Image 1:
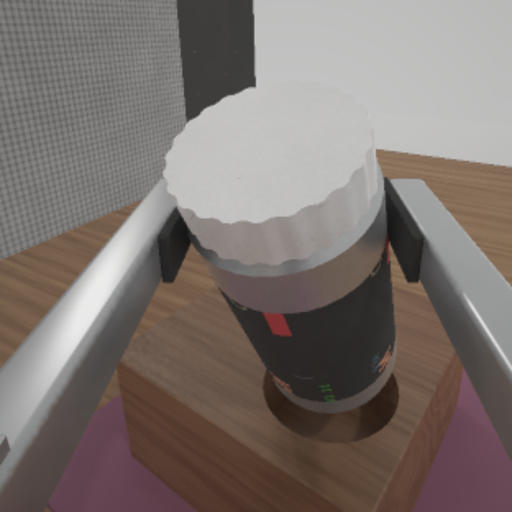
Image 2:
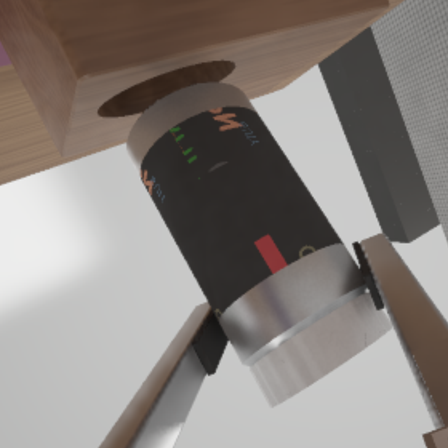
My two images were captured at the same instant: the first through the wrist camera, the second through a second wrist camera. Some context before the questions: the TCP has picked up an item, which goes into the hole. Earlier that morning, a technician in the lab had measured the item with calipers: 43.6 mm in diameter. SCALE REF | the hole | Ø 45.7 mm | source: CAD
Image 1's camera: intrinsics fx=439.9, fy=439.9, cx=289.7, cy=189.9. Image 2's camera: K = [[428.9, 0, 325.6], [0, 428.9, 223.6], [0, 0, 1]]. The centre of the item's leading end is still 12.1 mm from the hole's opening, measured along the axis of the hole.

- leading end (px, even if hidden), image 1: x=330, y=346
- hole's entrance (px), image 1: x=330, y=383
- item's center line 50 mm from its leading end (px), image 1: x=303, y=261
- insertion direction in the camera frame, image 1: [0.00, 0.94, 0.35]
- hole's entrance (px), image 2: x=169, y=90
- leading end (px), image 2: x=189, y=126
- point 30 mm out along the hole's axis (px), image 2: x=209, y=176
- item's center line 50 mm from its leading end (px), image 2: x=263, y=249
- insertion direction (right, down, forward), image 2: [-0.37, -0.91, -0.20]
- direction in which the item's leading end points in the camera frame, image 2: [-0.53, -0.81, 0.23]
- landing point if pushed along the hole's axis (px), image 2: x=173, y=91
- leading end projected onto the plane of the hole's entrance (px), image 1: x=329, y=374
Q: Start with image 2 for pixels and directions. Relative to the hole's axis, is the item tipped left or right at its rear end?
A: right
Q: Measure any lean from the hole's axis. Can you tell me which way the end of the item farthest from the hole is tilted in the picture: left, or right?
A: Right
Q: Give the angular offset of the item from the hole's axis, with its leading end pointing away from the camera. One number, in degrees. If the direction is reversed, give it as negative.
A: +27
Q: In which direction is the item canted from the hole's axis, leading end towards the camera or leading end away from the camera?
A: away
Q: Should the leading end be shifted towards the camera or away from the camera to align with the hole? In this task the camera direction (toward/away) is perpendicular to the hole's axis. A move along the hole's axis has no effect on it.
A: towards
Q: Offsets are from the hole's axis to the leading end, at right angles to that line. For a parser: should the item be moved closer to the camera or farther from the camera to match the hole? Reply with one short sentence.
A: It should be moved closer to the camera.
